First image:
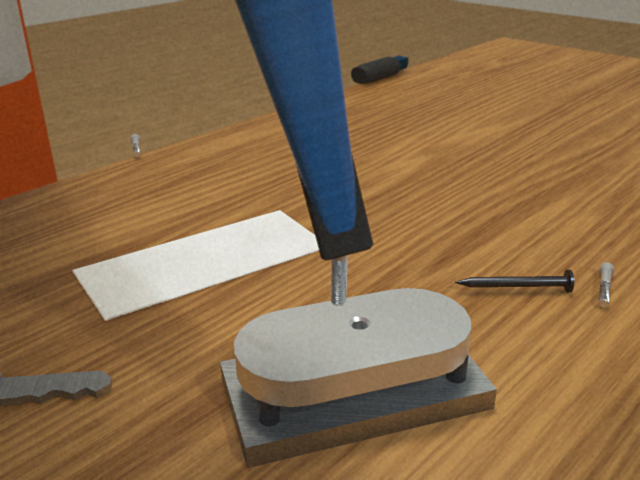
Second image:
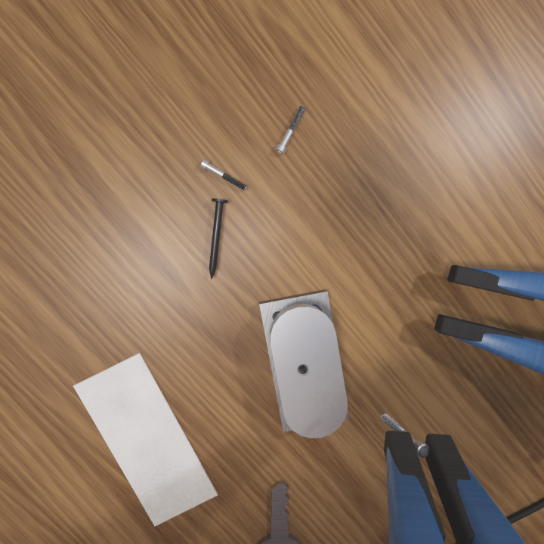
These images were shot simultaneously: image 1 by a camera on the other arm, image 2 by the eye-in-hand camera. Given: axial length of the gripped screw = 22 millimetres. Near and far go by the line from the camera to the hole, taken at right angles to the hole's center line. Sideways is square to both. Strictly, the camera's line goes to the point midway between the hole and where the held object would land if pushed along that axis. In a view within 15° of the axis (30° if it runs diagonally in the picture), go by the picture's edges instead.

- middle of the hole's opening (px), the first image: [359, 323]
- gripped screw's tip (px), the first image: [338, 301]
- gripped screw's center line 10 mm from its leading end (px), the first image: [339, 262]
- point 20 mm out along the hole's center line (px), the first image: [360, 251]
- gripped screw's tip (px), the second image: [384, 417]
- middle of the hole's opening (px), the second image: [303, 370]
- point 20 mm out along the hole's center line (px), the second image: [310, 389]
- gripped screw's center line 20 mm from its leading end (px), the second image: [419, 447]
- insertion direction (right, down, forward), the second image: [-0.05, -0.10, 0.99]
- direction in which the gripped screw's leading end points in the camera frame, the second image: [-0.26, -0.10, 0.96]
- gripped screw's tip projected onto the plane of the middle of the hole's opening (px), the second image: [364, 389]
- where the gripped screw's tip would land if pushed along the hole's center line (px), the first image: [338, 399]
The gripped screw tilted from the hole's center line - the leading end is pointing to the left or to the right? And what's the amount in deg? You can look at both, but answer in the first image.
left, 1°
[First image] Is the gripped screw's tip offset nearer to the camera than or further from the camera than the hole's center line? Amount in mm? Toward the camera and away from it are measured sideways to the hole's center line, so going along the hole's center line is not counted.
nearer, 27.8 mm
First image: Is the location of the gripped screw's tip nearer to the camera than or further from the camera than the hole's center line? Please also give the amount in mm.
nearer, 27.8 mm
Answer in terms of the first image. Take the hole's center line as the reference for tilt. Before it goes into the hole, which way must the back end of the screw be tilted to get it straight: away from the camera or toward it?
The back end must be tilted 12° away from the camera.
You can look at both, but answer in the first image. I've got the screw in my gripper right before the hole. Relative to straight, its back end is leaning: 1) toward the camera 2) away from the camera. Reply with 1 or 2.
1
